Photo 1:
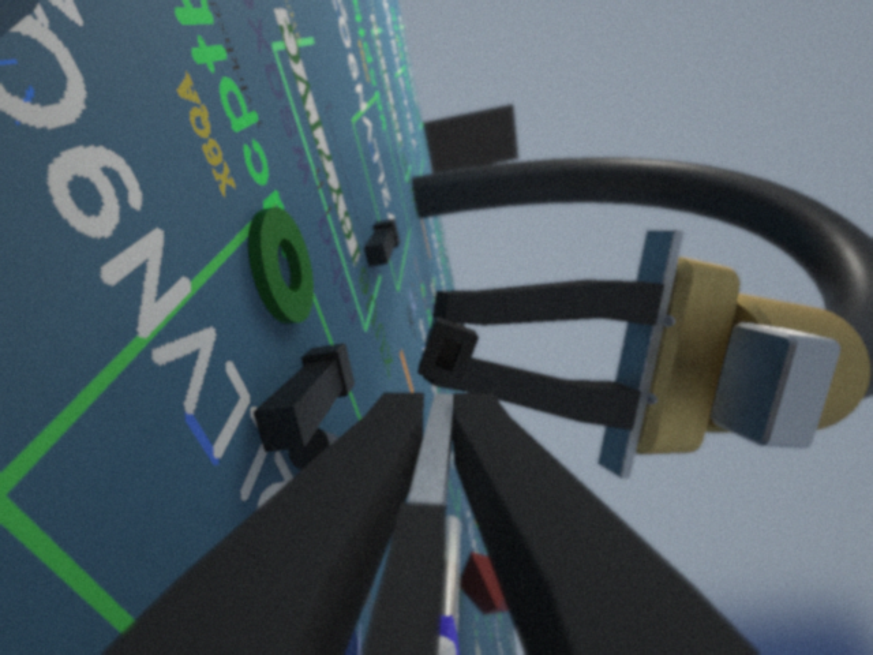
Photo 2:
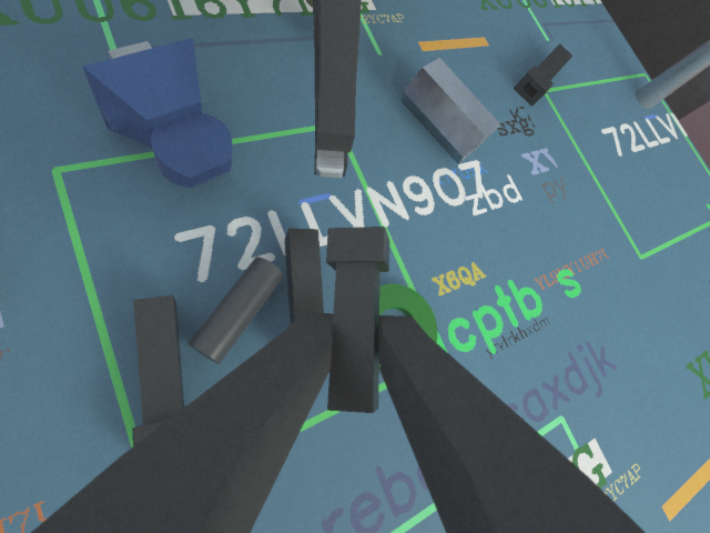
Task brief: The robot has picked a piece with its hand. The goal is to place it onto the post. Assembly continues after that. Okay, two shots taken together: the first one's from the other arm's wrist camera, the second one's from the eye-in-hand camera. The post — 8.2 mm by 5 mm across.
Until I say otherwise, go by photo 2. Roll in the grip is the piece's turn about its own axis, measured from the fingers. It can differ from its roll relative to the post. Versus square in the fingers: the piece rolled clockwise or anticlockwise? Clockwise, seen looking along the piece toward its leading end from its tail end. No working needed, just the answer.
anticlockwise

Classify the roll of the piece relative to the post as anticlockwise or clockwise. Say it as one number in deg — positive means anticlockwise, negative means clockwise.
18.9

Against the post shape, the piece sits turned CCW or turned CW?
CCW

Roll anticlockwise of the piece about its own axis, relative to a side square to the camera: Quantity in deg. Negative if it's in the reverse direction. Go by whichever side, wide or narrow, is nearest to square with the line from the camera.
10.7

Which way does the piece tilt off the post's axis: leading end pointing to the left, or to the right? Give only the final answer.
right

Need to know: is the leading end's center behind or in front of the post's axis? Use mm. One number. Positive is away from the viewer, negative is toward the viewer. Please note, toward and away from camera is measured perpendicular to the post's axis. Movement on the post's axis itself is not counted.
1.2

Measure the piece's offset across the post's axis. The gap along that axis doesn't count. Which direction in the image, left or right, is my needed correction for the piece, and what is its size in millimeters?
Left, 9.4 mm

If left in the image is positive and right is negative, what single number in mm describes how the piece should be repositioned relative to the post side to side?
+9.4 mm

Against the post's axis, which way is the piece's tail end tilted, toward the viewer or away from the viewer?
away

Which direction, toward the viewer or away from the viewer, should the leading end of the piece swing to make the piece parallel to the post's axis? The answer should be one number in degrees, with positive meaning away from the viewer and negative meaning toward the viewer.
4.3
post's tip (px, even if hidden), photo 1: (444, 408)
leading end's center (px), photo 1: (448, 355)
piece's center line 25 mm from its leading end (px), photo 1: (445, 341)
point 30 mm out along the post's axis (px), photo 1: (449, 377)
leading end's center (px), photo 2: (360, 234)
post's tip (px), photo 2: (329, 175)
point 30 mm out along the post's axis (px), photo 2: (328, 265)
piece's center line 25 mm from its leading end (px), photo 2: (357, 316)
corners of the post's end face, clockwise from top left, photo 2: (320, 172), (339, 173), (339, 178), (319, 176)
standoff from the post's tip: 19.6 mm
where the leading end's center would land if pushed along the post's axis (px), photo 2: (359, 177)
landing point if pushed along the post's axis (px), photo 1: (444, 372)

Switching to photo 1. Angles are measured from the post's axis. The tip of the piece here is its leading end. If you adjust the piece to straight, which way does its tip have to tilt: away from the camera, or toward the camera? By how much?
Away from the camera, 2.4 degrees

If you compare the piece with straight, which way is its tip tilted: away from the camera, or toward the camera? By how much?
Toward the camera, 2.4 degrees
